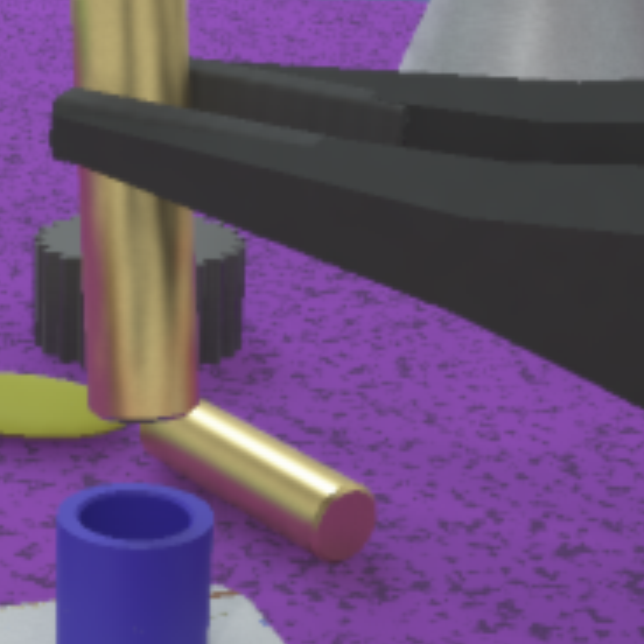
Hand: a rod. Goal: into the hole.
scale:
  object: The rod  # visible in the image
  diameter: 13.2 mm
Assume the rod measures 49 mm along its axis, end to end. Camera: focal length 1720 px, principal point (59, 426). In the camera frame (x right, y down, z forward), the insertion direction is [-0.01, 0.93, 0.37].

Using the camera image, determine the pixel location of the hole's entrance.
(135, 514)
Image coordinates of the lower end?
(144, 411)
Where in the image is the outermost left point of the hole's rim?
(79, 512)
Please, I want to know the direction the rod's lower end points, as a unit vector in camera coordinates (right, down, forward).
[0.05, 0.97, 0.24]
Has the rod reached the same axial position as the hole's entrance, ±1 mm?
no
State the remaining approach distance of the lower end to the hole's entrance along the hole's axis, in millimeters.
12.6 mm
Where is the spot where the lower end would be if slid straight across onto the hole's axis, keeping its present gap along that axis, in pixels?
(137, 416)
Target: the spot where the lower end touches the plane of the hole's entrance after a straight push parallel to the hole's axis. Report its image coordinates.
(141, 509)
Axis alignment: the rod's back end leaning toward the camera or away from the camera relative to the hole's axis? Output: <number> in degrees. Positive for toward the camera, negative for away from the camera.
-8
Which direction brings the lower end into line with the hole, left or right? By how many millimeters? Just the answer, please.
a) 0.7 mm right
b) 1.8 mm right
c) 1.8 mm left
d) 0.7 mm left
d
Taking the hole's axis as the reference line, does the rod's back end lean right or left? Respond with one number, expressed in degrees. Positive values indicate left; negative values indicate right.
4
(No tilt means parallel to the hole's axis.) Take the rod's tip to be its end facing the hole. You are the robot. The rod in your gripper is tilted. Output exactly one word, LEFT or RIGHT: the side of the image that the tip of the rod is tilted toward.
RIGHT
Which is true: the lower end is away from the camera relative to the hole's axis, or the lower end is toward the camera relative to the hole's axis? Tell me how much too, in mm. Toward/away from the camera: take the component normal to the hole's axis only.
away, 1.6 mm
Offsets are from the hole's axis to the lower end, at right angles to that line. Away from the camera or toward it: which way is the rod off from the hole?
away
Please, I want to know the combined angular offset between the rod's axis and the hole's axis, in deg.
9°
